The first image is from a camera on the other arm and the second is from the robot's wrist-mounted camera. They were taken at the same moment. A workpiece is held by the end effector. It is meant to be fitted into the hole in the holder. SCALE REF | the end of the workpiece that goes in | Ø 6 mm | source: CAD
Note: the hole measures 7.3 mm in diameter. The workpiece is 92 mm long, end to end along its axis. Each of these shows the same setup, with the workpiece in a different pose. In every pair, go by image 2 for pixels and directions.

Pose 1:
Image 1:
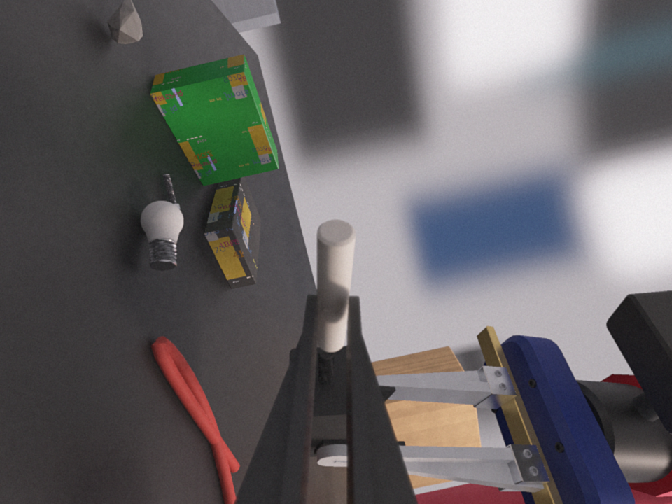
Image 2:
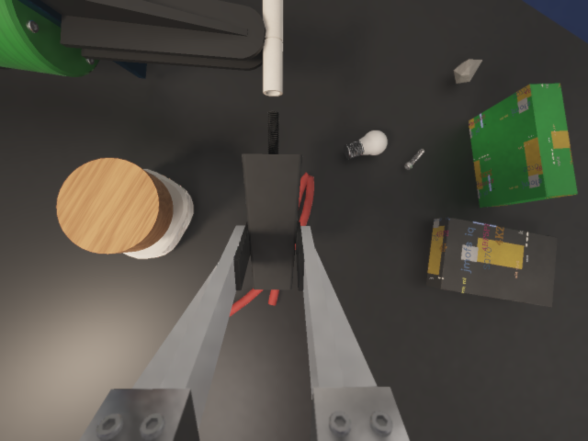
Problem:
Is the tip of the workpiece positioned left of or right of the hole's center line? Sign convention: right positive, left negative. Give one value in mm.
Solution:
0
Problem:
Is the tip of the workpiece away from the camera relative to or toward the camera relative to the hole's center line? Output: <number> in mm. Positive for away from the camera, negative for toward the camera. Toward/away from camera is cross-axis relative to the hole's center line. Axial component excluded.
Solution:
1
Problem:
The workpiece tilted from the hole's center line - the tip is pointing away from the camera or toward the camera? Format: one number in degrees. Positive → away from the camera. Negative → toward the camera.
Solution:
0
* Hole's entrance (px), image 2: (272, 93)
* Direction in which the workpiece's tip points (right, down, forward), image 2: [0.01, -0.99, -0.12]

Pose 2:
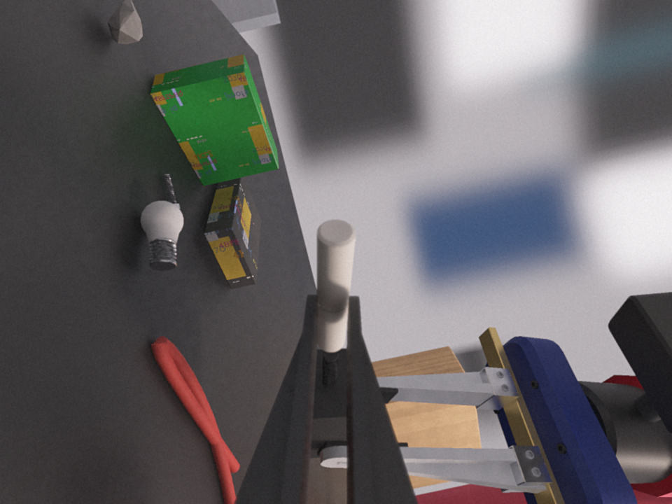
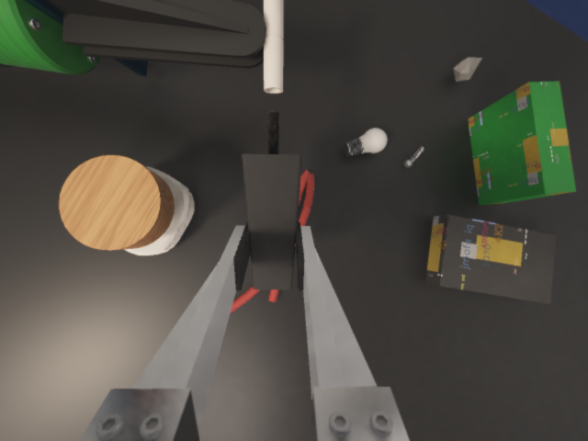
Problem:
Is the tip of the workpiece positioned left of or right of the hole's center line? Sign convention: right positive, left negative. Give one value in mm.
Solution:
0
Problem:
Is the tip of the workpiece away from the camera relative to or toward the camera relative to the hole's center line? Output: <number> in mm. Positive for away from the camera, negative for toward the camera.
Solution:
0
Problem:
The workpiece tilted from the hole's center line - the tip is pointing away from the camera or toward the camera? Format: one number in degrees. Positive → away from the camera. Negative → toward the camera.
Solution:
0
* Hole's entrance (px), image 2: (273, 90)
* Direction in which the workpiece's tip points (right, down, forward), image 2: [0.01, -0.99, -0.13]

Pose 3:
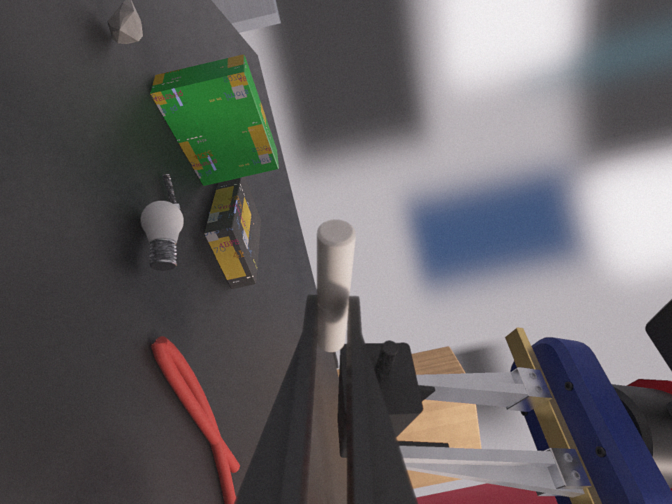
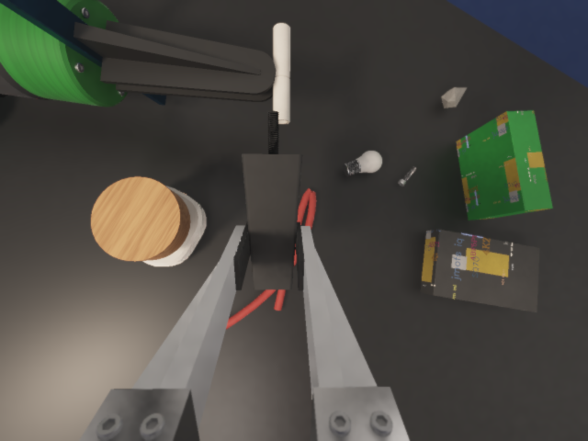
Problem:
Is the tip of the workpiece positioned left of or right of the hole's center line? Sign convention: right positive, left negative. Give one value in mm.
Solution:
-4
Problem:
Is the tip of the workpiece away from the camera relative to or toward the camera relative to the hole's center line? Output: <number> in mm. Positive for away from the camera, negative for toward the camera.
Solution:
-21
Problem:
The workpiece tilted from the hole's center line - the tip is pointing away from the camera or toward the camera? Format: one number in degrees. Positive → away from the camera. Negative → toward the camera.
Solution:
-3
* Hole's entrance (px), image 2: (281, 121)
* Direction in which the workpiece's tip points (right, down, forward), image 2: [0.01, -0.99, -0.12]

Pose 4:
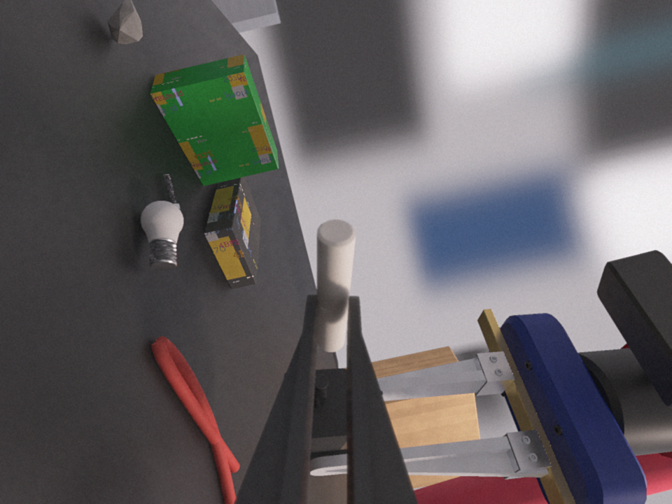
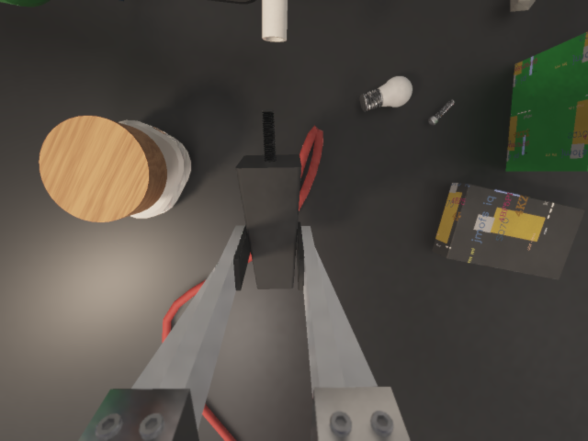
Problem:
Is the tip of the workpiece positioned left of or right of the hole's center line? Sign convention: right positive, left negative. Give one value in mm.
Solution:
-3
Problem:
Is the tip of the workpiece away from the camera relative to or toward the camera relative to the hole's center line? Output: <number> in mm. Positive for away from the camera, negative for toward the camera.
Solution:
3
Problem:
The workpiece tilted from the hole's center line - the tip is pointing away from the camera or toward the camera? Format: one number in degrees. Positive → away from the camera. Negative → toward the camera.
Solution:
-2
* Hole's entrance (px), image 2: (274, 39)
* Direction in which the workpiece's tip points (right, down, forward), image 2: [-0.01, -0.91, -0.41]
